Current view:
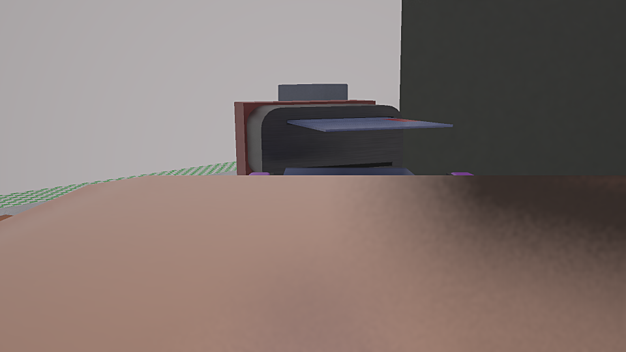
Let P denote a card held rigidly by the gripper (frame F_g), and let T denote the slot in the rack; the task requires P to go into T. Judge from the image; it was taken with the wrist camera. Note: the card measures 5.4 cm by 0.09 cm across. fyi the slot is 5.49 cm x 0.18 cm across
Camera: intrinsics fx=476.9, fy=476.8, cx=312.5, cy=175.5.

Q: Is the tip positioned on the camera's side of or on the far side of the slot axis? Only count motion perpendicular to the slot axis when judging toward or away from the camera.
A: Camera's side

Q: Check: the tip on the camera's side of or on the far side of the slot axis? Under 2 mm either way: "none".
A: Camera's side

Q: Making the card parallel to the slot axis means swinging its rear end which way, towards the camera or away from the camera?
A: Away

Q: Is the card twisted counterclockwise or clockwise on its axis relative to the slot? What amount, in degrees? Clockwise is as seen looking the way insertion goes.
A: Clockwise, 1°

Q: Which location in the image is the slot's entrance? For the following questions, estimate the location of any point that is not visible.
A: (342, 167)

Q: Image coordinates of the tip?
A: (345, 168)

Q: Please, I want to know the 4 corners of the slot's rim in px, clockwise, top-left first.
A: (289, 168), (391, 162), (391, 166), (289, 172)

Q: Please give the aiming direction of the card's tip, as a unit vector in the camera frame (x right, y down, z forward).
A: [0.00, -0.17, 0.98]

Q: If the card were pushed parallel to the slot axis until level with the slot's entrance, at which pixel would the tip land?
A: (331, 162)

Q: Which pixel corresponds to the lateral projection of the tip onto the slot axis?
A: (357, 173)

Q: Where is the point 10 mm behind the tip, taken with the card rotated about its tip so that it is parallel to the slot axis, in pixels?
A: (354, 172)
